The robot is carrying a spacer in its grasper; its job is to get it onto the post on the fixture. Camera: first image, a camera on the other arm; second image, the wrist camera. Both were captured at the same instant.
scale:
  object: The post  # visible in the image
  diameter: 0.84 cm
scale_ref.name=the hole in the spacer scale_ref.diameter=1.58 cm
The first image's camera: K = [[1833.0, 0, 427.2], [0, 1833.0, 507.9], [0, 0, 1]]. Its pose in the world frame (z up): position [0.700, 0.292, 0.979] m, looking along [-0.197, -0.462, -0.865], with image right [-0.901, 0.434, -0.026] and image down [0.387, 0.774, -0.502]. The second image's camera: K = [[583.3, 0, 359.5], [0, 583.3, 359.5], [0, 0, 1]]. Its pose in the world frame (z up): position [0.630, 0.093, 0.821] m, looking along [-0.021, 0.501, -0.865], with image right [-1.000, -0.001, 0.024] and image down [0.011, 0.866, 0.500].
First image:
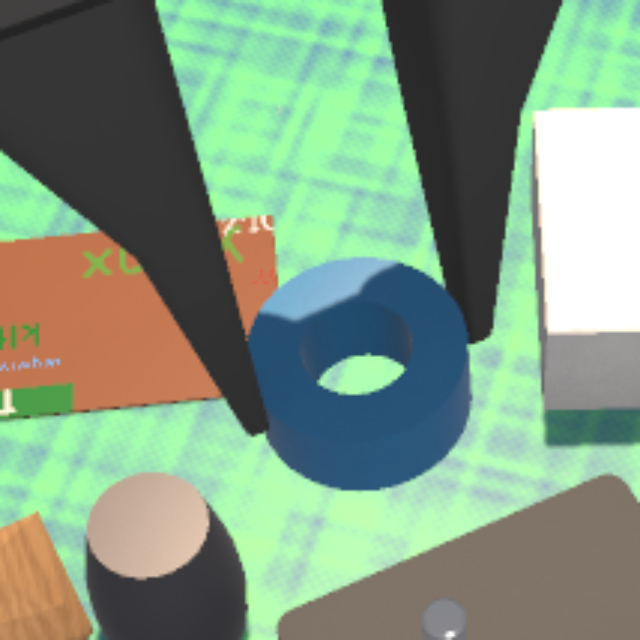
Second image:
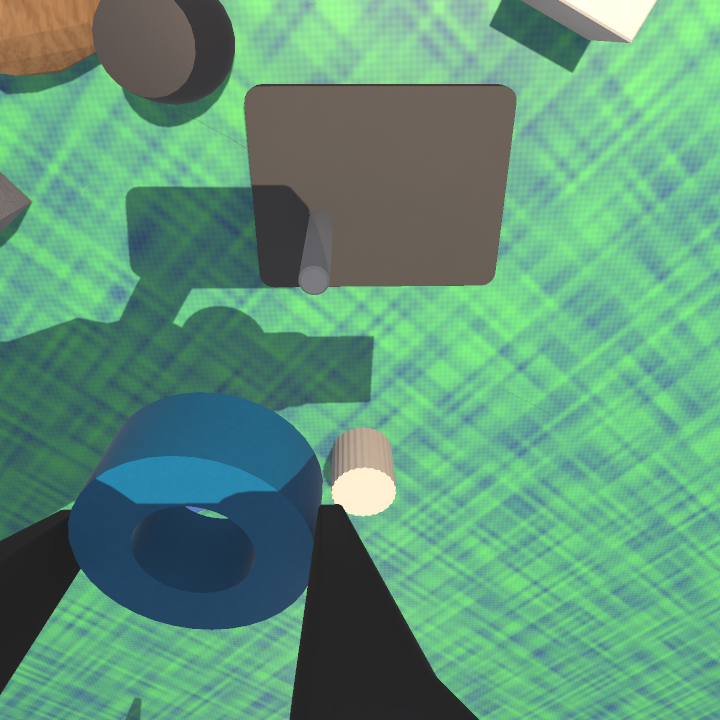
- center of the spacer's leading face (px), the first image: (365, 399)
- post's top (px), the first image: (444, 616)
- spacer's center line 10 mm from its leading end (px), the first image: (359, 361)
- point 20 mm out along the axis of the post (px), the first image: (441, 565)
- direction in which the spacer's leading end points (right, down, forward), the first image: [0.06, 0.49, 0.87]
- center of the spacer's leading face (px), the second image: (217, 479)
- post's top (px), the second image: (313, 281)
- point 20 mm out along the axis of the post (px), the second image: (310, 314)
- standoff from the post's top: 78 mm
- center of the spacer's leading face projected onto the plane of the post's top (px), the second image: (273, 278)
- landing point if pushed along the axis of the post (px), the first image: (389, 635)
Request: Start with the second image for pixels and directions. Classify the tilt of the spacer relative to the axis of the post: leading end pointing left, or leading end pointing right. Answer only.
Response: right
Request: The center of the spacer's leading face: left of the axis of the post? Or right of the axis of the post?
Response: left
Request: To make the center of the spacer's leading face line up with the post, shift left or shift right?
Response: right
